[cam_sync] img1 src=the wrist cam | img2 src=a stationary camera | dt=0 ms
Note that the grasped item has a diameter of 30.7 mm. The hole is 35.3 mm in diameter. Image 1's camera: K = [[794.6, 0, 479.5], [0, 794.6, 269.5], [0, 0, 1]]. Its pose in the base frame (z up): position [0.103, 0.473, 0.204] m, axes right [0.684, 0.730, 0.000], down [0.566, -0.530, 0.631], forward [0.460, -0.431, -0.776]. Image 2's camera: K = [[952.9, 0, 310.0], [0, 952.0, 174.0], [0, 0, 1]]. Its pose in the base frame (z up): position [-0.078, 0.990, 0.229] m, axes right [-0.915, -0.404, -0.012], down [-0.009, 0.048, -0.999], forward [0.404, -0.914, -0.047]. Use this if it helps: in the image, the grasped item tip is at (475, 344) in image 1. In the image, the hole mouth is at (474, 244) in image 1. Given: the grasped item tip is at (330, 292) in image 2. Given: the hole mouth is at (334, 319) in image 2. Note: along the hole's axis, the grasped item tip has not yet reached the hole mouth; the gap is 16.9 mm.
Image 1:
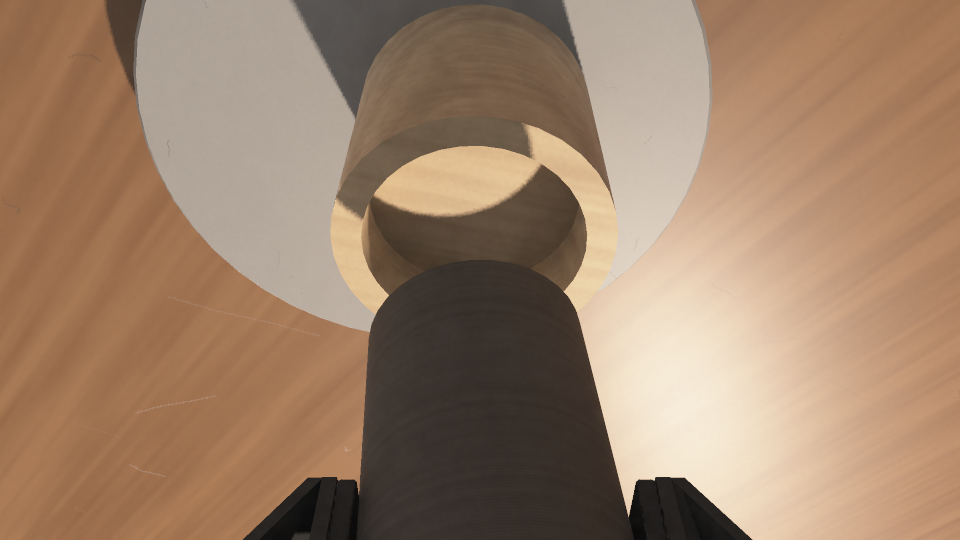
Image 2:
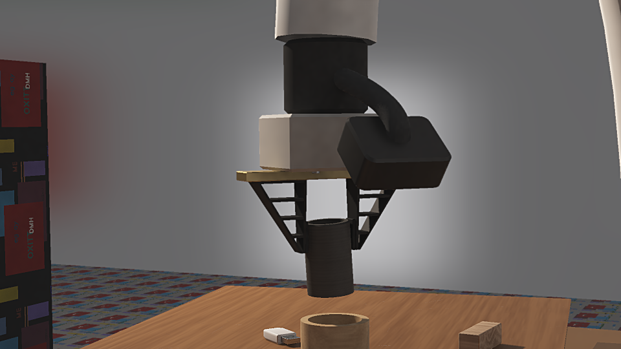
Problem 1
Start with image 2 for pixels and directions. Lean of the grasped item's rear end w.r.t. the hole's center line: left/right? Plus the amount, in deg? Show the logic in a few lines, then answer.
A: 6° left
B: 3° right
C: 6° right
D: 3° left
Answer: Tip at (330, 292)
30 mm back along its center line: (327, 247)
If it were straight, that would be at (330, 247)
The difference has a component of 2.5 px left
At about 1.53 px/mm, that's 2.5 / 1.53 = 1.6 mm
Its rear end leans asin(1.6 / 30) = 3° that way, so its tip points right
=> D
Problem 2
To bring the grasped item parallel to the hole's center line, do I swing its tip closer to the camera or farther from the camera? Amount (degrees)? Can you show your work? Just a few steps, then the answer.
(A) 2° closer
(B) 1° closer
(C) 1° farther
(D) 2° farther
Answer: If it were straight, the grasped item would be seen about 80° from end-on
It's seen about 78° from end-on
Its rear end leans 80 - 78 = 2° closer to the camera, so its tip points farther from the camera
=> A
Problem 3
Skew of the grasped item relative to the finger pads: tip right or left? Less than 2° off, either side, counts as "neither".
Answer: right
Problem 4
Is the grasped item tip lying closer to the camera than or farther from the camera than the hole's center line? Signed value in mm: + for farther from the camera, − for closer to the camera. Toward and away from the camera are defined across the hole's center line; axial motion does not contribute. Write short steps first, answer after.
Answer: Image 2: tip at (330, 292), hole at (334, 319)
Image 1: tip at (475, 344), hole at (474, 244)
Let g be the gap along the axis, d the offset away from image 2's camera, and s the offset to the right in image 2
s ≈ -2.4 mm
In image 2 it looks 17.5 mm out along the axis: 0.98 g + 0.2 d = 17.5
In image 1 it looks 14.4 mm out along the axis: 0.61 g + 0.73 d - 0.32 s = 14.4
Solving: g = 16.9 mm, d = 4.5 mm
=> 4.5
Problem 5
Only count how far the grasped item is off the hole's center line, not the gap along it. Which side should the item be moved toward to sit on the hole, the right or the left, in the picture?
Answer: right
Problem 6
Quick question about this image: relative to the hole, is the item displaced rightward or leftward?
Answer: It's displaced leftward.
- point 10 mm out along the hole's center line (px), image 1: (473, 285)
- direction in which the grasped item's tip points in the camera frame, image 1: [-0.07, -0.61, 0.79]
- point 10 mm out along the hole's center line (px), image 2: (334, 304)
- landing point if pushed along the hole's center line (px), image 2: (331, 317)
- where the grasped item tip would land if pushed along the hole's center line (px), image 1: (476, 270)
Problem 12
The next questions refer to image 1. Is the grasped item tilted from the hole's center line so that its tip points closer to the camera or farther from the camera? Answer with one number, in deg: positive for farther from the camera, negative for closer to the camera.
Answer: 1
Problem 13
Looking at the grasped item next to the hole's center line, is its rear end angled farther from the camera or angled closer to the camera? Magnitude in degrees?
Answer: closer, 1°
